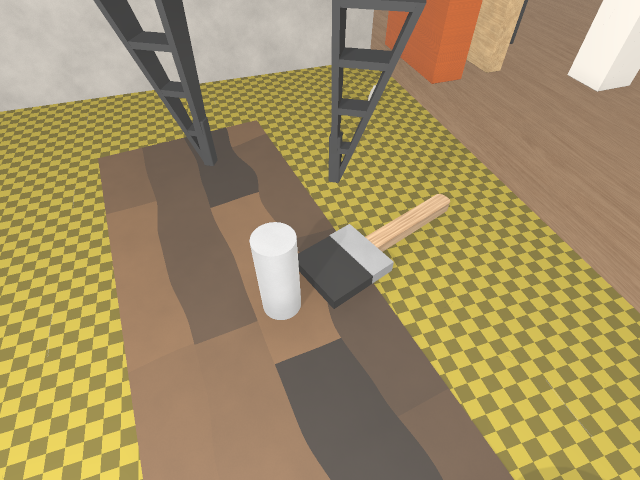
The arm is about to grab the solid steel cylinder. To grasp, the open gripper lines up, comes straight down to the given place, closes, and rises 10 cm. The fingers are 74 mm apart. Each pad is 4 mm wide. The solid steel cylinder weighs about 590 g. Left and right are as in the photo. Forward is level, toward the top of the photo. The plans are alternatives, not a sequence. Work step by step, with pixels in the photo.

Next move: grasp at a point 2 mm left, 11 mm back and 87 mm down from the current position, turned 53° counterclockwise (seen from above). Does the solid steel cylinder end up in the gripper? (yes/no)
Open fingertips: (237, 296) and (314, 247)
Their height above the table: 54 mm
Way in: clear.
The fingers overlap it by 31 mm from their tips.
Width at the pads: 33 mm
Once gripped, the pads press on it about 10° from head-on.
Weight: about 590 g
Center of mass: (278, 274), 5 mm horizontally from the middle of where it's gripped
The pads can hold that.
Answer: yes

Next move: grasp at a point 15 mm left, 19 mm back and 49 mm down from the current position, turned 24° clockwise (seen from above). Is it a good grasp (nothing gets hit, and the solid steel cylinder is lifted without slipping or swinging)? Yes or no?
Open fingertips: (217, 223) and (296, 270)
Their height above the table: 91 mm
Way in: clear.
Between the pads: nothing. They close 6 mm short of it.
Answer: No

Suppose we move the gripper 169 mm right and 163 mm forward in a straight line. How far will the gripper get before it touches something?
Path of the gripper's tip: (271, 170) to (470, 62)
Height above the table: 140 mm to 140 mm
Nothing is in the way.
Answer: All the way

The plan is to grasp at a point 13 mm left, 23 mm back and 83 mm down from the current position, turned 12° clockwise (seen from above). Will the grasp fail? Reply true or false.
Open fingertips: (220, 263) and (307, 296)
Their height above the table: 57 mm
Way in: clear.
The fingers overlap it by 27 mm from their tips.
They meet a corner or a slope.
That's too steep for friction to hold.
Answer: true

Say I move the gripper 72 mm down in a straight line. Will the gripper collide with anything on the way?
Path of the gripper's tip: (271, 170) to (280, 246)
Height above the table: 140 mm to 68 mm
Nothing is in the way.
Answer: No

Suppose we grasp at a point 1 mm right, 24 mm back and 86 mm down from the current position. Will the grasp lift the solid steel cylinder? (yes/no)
Open fingertips: (234, 275) and (329, 292)
Their height above the table: 54 mm
Way in: clear.
The fingers overlap it by 31 mm from their tips.
They only catch its edge, so the first finger pushes it aside.
Answer: no
